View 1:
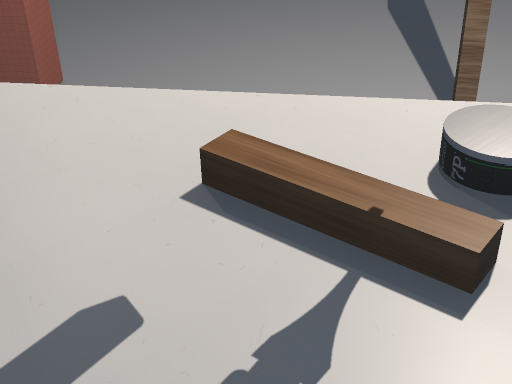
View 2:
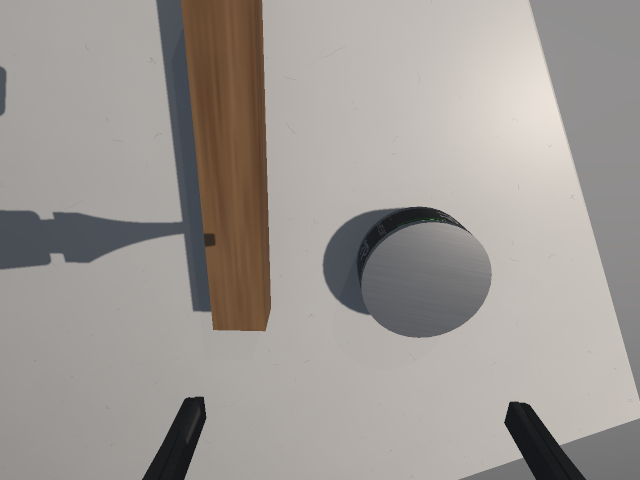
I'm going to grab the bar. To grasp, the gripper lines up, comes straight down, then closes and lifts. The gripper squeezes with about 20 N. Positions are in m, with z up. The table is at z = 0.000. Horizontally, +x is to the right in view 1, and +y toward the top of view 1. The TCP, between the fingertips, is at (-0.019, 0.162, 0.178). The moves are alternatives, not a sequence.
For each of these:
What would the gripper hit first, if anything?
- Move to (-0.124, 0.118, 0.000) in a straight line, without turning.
The bar
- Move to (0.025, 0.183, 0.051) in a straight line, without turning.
Nothing
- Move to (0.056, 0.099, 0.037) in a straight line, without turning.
Nothing
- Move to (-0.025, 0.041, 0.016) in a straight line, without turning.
The bar
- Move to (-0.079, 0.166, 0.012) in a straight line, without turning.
The bar
